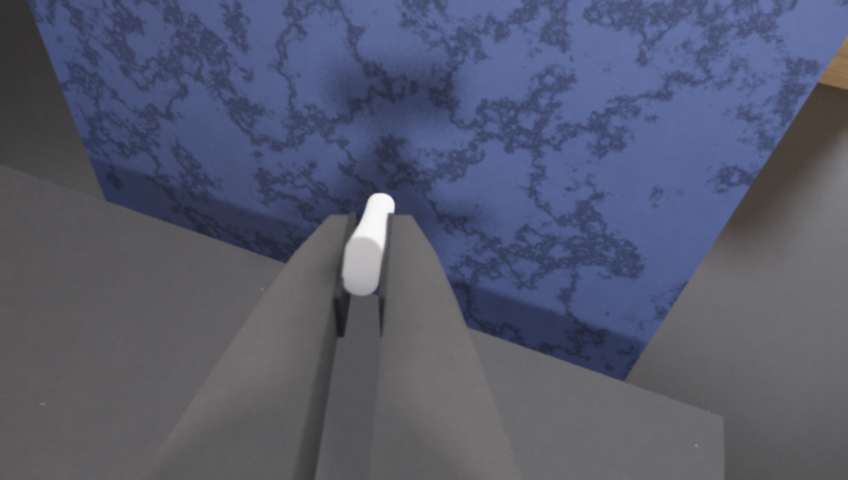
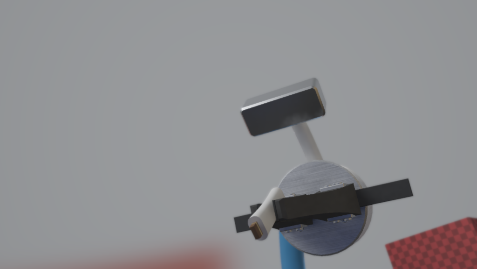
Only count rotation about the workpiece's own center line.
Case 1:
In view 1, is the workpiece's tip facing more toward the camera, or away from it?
away
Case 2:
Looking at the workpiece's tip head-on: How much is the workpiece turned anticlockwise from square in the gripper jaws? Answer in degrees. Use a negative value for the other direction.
+8
